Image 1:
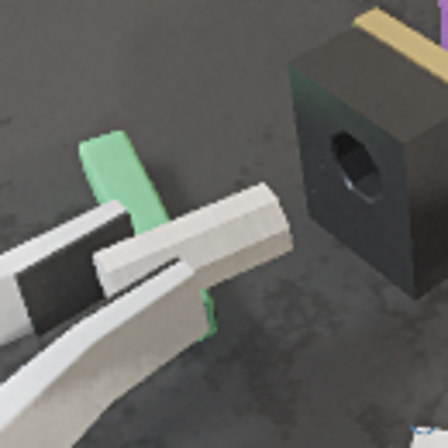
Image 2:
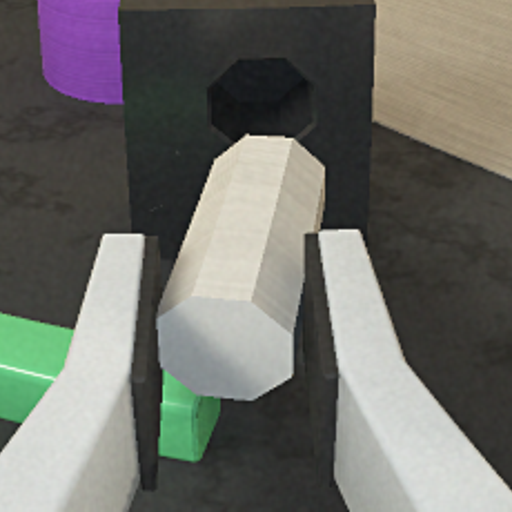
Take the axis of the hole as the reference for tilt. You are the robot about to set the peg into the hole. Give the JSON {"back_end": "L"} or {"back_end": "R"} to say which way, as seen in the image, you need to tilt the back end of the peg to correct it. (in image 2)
{"back_end": "R"}
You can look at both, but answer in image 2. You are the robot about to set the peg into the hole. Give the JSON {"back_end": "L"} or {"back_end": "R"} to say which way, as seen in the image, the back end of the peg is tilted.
{"back_end": "L"}
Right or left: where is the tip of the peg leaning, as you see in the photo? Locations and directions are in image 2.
right
